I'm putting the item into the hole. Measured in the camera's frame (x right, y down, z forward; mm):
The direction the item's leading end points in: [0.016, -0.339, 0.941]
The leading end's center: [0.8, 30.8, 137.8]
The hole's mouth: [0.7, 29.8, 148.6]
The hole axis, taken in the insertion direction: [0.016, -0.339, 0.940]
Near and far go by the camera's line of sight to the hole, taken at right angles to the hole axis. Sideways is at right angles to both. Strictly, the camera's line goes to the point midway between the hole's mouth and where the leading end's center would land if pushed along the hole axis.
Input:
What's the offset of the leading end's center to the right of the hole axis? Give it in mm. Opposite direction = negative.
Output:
0.2

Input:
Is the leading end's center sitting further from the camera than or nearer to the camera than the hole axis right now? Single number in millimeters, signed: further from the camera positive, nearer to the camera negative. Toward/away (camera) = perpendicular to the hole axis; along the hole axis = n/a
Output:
-2.7

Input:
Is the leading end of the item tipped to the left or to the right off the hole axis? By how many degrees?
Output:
0.0°
